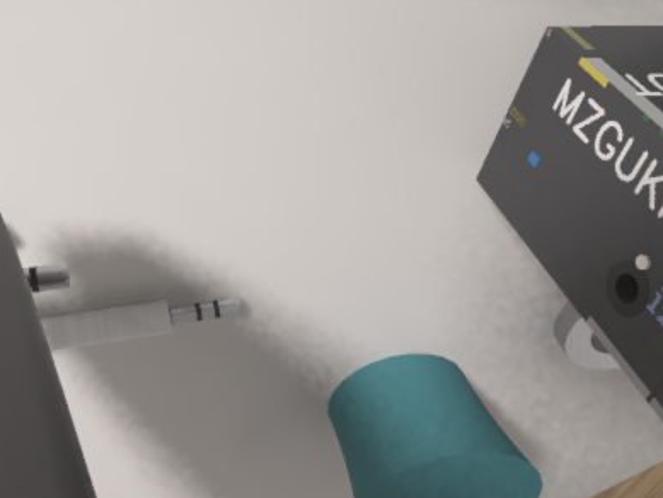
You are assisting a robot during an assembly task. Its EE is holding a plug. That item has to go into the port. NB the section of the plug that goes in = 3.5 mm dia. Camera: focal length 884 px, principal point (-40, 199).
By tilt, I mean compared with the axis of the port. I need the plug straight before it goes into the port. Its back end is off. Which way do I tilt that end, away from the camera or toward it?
Toward the camera.
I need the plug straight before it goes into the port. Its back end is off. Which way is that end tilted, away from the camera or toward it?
Away from the camera.
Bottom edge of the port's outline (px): (628, 303)
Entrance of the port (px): (627, 288)
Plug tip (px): (68, 275)
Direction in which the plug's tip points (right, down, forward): [0.98, -0.13, -0.15]
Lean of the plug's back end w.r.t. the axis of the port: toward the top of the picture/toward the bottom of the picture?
Down
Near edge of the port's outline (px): (638, 288)
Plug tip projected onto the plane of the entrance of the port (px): (627, 271)
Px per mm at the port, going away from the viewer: 5.5
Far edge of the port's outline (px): (615, 288)
